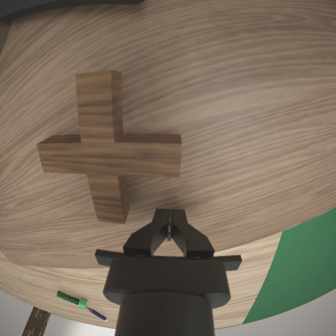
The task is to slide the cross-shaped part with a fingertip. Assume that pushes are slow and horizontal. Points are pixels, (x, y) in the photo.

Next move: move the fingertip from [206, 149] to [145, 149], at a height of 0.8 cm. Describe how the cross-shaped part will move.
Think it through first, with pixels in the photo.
In the photo, it goes mostly left.
The center of mass is at [104, 153].
The push's line passes through the center of mass.
Pushing left, through the center of mass, slides it with almost no turn.
Answer: It slides along with almost no turn.
